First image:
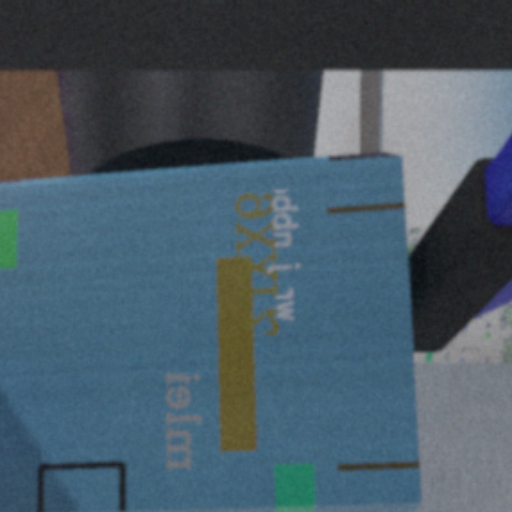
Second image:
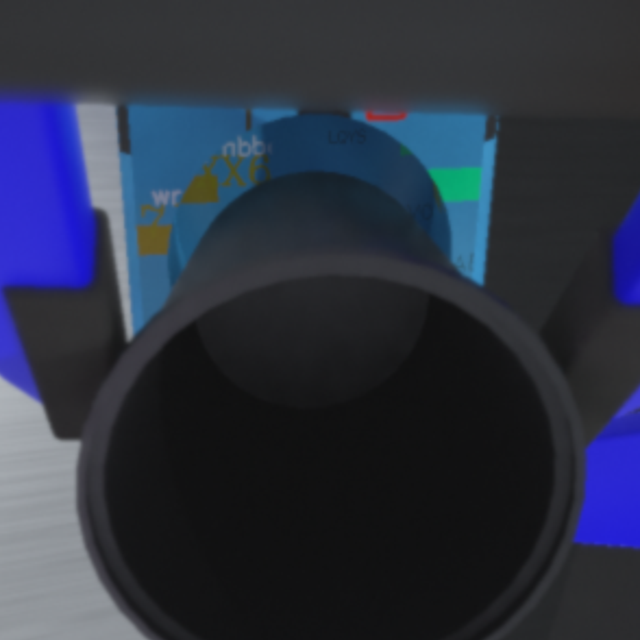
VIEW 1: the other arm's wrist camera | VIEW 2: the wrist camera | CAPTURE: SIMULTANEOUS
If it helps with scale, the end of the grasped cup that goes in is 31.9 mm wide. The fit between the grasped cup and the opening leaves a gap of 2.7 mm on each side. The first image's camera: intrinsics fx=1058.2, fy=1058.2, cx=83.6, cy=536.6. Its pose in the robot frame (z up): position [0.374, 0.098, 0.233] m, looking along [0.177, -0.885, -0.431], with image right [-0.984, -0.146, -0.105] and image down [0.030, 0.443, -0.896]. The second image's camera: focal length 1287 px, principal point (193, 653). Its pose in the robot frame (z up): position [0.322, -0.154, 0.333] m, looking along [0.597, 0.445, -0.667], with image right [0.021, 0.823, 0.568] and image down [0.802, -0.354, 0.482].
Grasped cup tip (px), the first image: (191, 203)
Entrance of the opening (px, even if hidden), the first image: (207, 249)
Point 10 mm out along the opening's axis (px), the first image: (206, 181)
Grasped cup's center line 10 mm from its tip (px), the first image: (190, 136)
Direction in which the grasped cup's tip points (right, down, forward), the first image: [0.00, 0.98, -0.19]
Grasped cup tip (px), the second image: (310, 298)
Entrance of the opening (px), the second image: (308, 262)
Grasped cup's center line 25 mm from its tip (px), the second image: (317, 381)
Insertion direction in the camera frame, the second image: [0.04, -0.60, 0.80]
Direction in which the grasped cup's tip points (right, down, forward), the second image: [0.04, -0.60, 0.80]
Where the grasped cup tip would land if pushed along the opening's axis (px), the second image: (308, 278)
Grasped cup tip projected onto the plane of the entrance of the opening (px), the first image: (192, 250)

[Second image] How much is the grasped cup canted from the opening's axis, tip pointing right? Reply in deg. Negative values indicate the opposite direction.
0.2

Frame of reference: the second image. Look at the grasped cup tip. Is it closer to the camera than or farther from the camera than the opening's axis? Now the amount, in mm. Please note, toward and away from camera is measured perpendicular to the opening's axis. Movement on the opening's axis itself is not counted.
2.1 mm farther

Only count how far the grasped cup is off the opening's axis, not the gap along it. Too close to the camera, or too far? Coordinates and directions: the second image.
Too far.
